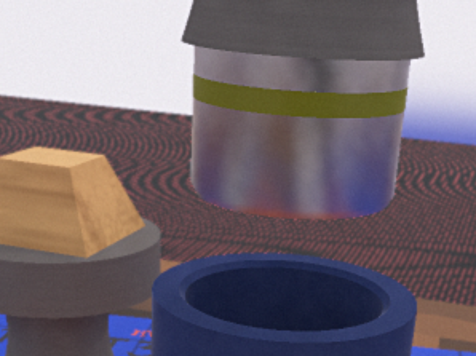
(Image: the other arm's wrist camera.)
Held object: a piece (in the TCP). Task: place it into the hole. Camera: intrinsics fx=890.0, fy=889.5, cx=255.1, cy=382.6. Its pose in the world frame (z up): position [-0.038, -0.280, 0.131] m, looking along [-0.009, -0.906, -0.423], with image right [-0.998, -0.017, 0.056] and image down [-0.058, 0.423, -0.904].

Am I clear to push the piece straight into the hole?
Yes. It's lined up and straight, so guide it straight in.
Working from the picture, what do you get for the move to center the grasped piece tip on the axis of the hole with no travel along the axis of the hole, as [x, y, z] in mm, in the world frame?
[0.0, 0.0, 0.0]
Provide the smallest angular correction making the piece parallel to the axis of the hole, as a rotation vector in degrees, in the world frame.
[0, 0, 0]
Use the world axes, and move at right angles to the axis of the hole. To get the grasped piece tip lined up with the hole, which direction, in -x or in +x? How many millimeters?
0.0 mm
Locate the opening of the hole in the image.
[284, 291]
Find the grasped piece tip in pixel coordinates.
[291, 194]
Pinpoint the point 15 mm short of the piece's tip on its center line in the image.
[299, 89]
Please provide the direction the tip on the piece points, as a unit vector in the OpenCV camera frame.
[-0.06, 0.90, 0.42]
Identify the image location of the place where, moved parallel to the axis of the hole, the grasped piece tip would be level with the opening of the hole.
[284, 291]
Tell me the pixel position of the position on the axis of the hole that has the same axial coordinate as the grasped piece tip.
[291, 194]
